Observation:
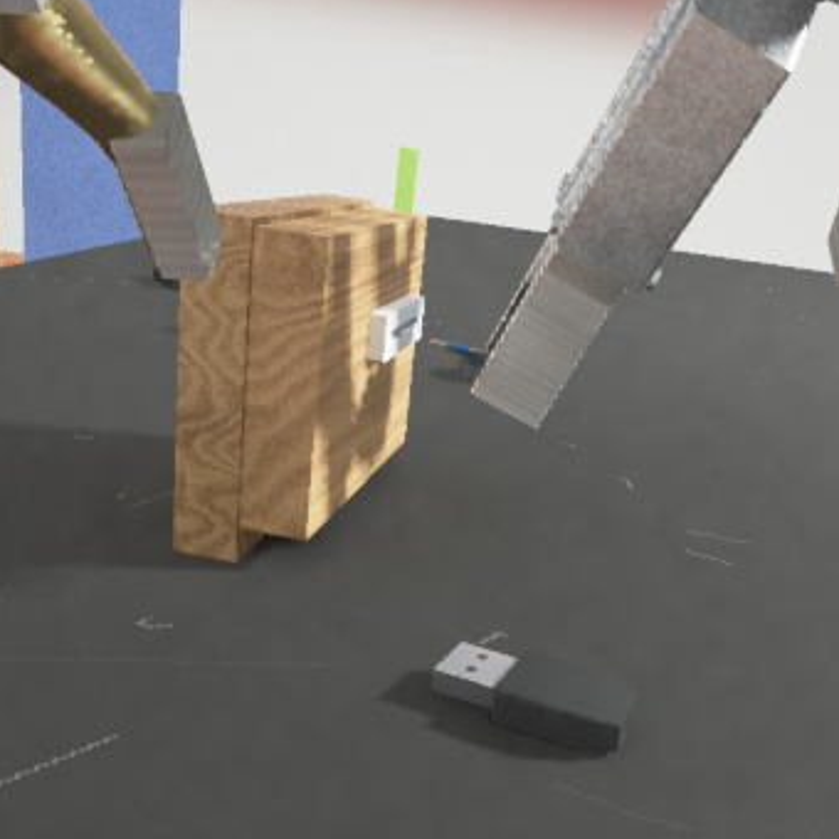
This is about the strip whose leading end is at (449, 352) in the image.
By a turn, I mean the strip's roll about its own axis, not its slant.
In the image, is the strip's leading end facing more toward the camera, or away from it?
Away
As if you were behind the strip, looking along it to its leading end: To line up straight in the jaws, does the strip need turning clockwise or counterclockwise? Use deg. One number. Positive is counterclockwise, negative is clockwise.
25.9
